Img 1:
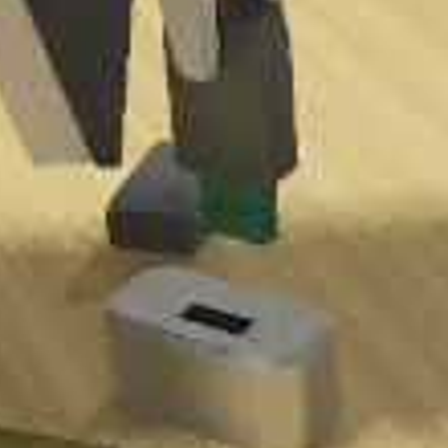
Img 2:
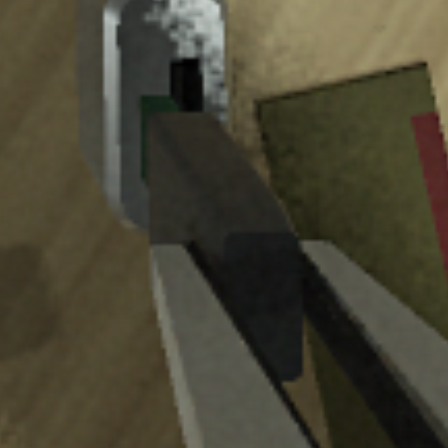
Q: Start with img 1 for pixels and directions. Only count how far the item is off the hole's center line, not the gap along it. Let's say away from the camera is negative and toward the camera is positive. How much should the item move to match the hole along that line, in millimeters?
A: +6 mm
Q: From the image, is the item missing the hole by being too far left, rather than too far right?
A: No
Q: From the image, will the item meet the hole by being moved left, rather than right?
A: Yes
